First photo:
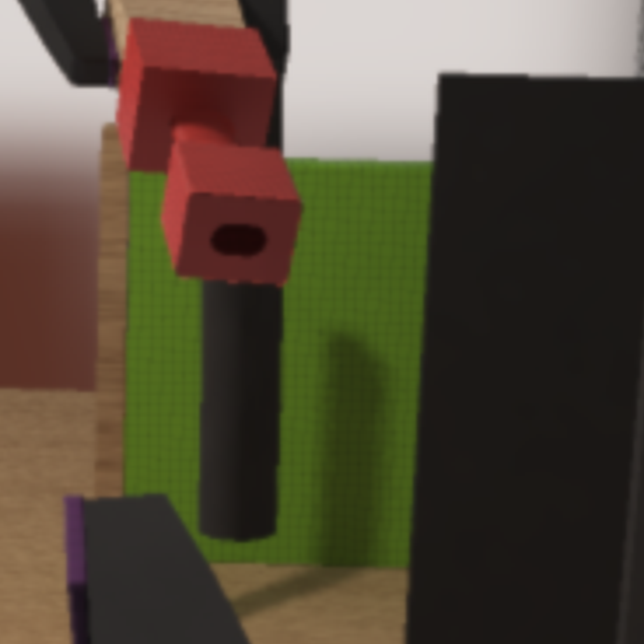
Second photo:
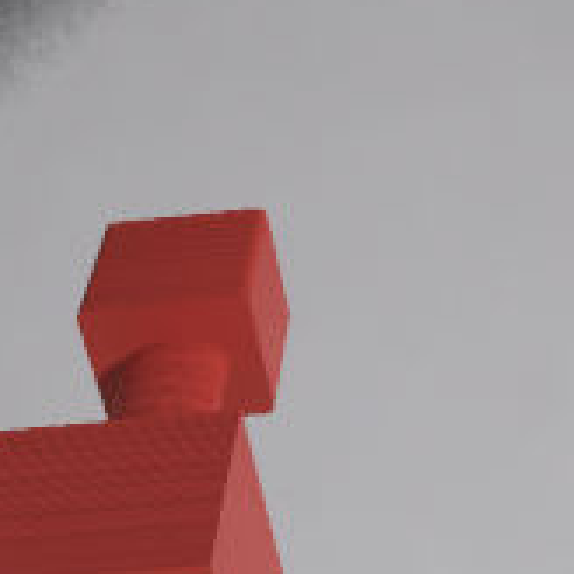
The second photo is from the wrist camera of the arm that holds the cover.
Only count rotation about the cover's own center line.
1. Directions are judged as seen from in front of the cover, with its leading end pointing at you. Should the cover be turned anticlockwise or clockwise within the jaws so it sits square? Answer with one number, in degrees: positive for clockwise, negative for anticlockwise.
-5
